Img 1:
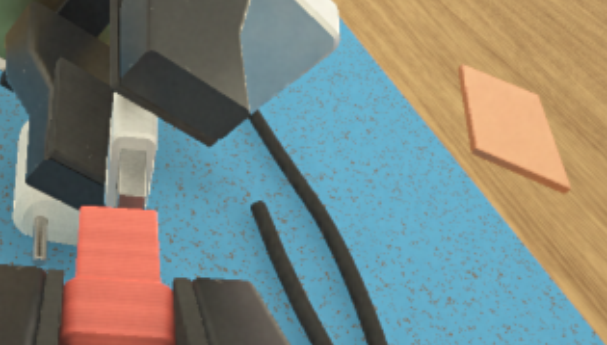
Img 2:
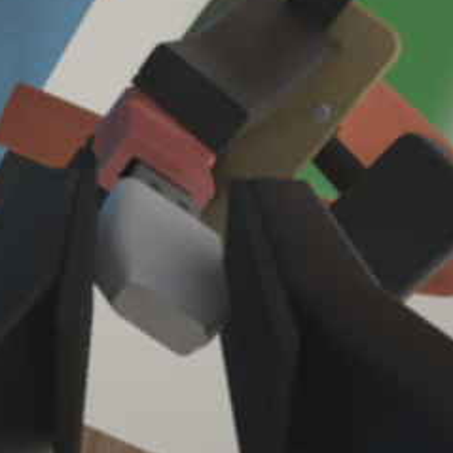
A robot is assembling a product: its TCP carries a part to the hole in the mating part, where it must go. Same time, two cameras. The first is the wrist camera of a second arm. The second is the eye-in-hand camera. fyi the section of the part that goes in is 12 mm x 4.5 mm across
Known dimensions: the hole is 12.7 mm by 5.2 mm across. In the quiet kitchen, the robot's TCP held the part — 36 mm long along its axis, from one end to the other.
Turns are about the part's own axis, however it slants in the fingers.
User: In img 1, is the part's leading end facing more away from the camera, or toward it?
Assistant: Toward
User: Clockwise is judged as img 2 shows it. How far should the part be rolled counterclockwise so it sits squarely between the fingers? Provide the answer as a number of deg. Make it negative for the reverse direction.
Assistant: 32.0
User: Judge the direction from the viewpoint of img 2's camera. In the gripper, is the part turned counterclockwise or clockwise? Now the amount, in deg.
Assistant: 32.0 degrees clockwise
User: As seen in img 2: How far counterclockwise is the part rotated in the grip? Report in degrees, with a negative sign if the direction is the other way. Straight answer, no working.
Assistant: -32.0
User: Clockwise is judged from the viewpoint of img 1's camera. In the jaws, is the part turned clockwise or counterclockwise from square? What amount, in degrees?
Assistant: 32.0 degrees counterclockwise
